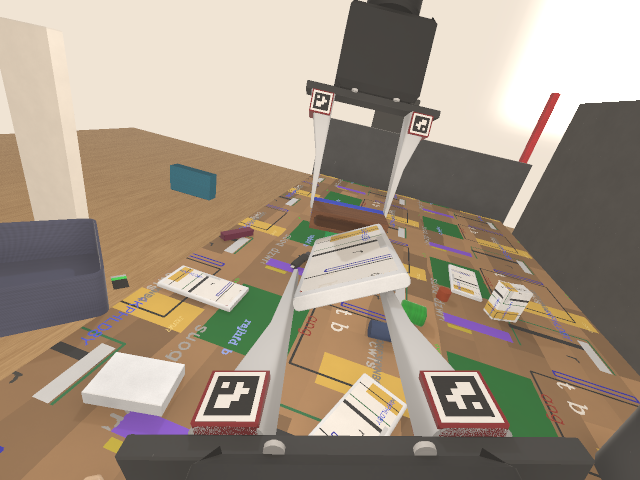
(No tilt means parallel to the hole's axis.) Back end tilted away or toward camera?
toward

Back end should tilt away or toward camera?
away

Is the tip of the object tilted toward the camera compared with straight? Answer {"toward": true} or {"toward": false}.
{"toward": false}

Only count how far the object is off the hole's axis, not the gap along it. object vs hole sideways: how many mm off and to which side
1.4 mm, left

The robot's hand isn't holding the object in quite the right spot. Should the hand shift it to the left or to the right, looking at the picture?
It should shift it to the right.

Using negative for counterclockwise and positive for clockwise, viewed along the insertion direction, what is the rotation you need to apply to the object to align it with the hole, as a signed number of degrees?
+28°

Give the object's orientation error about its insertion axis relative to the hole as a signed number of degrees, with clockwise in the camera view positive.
-28°

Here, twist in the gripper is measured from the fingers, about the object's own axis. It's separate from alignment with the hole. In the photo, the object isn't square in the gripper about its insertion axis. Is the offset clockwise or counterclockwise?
Counterclockwise

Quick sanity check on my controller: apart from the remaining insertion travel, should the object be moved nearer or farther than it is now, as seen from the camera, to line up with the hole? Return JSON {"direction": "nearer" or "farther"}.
{"direction": "nearer"}
